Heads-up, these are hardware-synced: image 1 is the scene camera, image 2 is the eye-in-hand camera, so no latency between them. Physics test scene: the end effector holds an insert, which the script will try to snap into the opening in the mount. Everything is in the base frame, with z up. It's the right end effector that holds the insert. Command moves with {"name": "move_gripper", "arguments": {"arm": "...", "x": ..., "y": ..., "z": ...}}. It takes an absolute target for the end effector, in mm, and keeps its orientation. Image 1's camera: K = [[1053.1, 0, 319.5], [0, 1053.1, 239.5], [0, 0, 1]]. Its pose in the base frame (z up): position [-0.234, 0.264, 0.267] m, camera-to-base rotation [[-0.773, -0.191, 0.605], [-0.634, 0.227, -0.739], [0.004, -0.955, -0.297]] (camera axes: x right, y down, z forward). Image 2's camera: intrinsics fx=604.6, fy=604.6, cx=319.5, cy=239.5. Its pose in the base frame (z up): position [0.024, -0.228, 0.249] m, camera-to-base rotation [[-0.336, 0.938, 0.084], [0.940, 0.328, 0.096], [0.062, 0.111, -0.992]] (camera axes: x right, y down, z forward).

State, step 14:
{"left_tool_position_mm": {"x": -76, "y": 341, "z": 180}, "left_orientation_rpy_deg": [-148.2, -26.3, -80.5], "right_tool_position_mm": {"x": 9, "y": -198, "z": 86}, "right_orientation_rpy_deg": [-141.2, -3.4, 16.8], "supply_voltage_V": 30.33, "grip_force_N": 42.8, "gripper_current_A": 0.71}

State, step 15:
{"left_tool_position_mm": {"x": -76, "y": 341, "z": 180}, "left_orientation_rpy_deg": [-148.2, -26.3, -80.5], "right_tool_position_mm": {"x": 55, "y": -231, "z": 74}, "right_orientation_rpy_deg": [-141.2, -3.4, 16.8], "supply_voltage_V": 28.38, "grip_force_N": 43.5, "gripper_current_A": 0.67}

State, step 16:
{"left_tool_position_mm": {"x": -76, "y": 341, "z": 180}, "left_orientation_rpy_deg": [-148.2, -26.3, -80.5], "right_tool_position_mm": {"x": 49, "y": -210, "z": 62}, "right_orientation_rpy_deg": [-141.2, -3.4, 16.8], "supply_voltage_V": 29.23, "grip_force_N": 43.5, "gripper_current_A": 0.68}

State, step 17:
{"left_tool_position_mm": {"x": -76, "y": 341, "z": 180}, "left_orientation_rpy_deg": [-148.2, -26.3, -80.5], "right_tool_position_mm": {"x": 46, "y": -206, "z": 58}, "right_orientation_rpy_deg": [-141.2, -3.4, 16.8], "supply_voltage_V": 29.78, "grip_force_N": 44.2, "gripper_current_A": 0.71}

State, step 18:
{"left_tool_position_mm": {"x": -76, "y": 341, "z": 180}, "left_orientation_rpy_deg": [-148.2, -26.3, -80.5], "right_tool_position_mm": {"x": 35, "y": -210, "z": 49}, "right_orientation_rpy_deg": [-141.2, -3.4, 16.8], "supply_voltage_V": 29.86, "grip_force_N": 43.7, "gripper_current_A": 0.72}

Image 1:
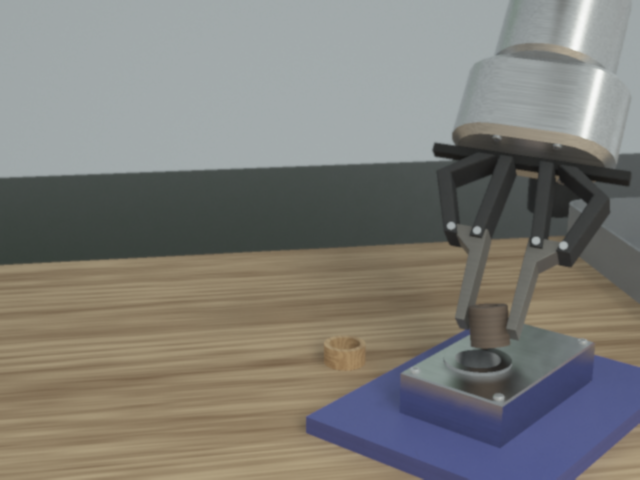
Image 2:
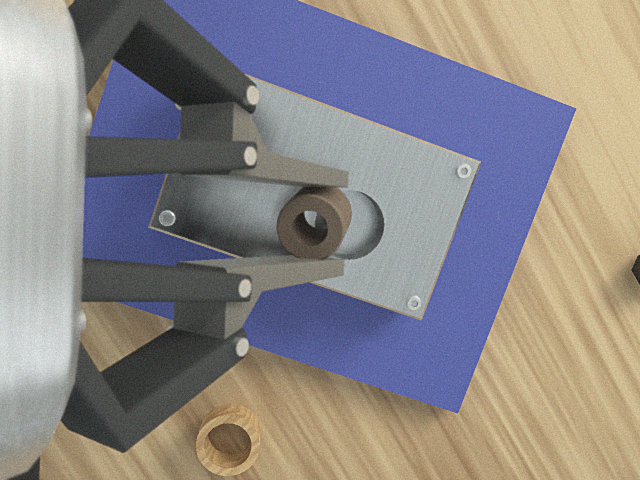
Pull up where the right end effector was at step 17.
{"x": 46, "y": -206, "z": 58}
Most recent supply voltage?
29.86 V
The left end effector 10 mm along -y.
{"name": "move_gripper", "arguments": {"arm": "left", "x": -76, "y": 331, "z": 180}}
